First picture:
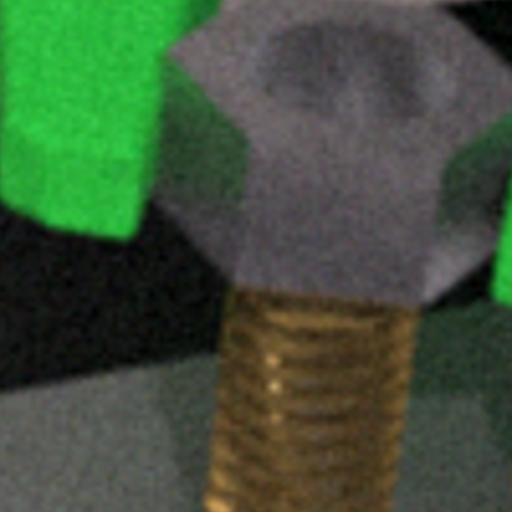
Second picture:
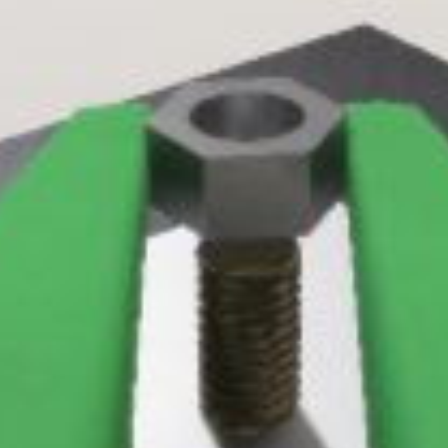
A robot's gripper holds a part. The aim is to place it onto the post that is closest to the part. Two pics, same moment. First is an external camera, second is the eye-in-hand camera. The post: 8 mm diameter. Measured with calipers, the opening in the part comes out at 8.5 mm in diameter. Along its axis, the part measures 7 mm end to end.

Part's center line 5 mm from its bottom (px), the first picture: (344, 111)
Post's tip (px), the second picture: (248, 245)

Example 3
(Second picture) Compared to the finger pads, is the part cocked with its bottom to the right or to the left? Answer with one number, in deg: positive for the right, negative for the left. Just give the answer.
0
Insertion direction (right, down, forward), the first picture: [-0.06, 0.91, 0.40]
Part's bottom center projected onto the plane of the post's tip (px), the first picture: (322, 284)

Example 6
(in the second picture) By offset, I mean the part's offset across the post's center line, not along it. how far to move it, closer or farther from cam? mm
closer, 1 mm

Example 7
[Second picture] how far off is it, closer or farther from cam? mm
farther, 1 mm
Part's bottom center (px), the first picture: (330, 219)
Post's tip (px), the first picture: (326, 268)

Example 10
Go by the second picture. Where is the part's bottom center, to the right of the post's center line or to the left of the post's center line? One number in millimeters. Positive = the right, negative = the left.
0
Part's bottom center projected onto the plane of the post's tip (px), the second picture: (248, 236)
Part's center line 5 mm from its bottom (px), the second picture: (247, 138)
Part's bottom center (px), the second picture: (247, 200)
